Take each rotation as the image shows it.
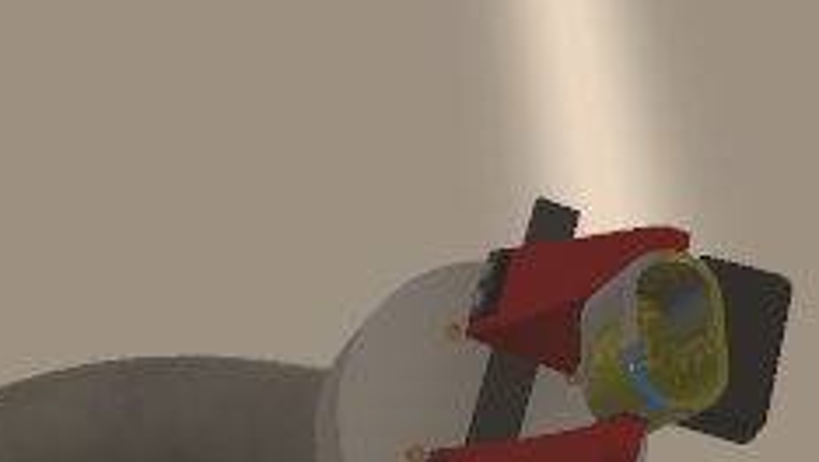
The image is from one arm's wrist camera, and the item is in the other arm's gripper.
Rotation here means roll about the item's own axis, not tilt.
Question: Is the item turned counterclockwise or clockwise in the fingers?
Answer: counterclockwise
